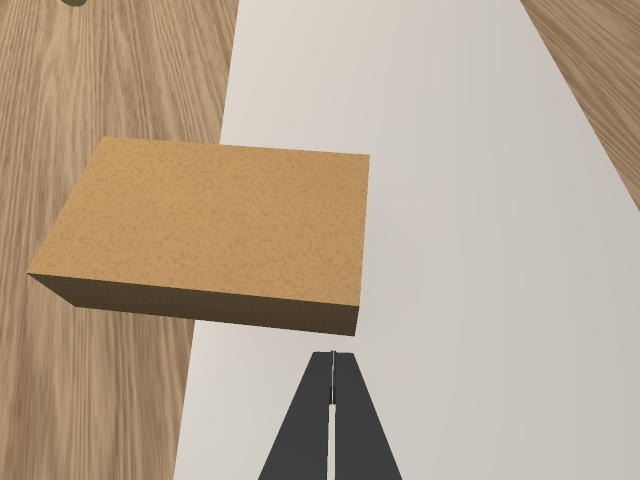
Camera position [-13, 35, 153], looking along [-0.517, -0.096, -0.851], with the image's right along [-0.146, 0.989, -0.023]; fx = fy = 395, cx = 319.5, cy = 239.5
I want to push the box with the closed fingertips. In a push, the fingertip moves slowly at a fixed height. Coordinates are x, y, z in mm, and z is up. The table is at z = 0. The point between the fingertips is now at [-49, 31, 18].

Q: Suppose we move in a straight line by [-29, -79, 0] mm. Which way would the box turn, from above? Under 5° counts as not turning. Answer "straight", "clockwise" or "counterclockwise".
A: clockwise
